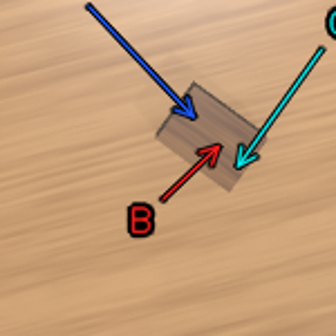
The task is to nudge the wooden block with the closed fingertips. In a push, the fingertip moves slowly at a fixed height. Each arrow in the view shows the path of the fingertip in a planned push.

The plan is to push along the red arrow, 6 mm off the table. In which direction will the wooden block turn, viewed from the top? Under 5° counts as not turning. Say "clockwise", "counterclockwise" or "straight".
counterclockwise
